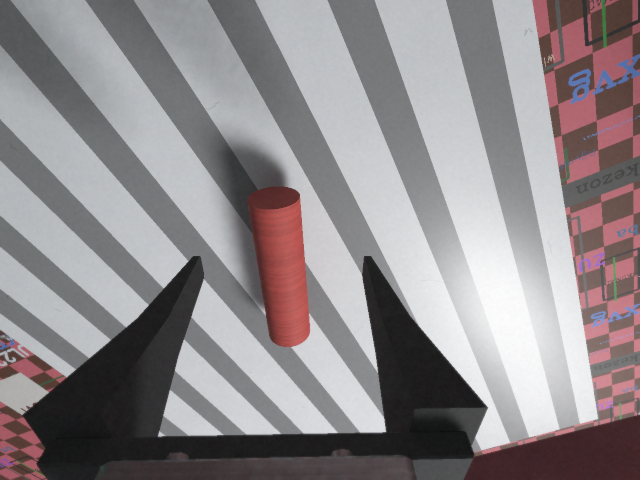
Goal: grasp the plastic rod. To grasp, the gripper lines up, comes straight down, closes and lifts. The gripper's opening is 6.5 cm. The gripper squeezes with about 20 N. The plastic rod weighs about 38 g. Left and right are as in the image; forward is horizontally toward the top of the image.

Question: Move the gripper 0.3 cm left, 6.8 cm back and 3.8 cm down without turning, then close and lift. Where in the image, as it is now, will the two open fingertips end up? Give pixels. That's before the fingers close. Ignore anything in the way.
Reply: (232, 321) and (342, 320)

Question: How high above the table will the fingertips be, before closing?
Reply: 1.1 cm

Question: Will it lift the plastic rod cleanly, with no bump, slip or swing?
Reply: Yes

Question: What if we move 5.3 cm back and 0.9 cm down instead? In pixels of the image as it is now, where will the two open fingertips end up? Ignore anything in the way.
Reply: (224, 340) and (354, 339)

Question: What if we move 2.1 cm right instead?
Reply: (255, 264) and (414, 264)

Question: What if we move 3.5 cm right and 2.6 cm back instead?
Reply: (293, 311) and (438, 310)

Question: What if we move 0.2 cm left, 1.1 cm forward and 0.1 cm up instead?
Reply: (190, 244) and (359, 244)
